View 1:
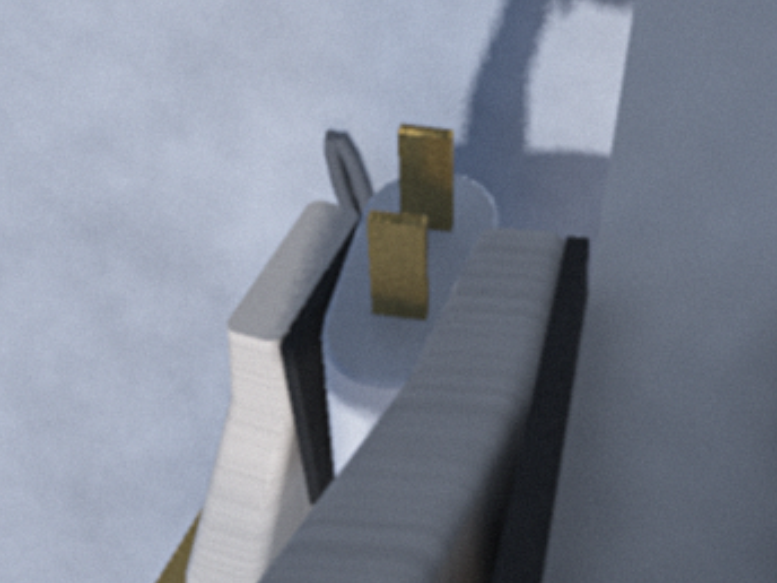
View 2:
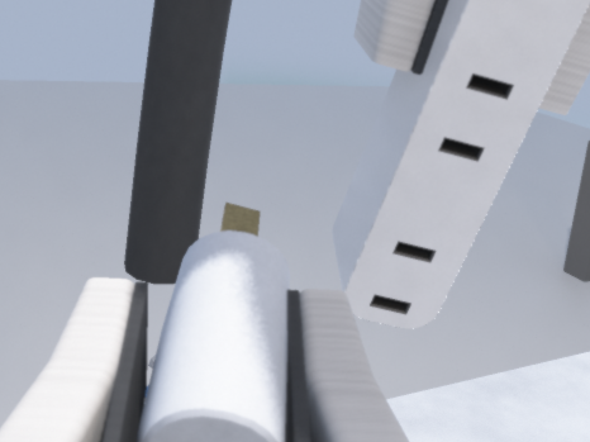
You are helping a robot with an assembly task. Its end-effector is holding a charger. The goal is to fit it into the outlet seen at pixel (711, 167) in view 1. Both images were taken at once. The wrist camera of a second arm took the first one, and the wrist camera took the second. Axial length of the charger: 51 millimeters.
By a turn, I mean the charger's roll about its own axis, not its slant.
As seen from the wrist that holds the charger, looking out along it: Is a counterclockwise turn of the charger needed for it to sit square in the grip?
yes

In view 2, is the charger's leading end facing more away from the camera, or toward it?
away
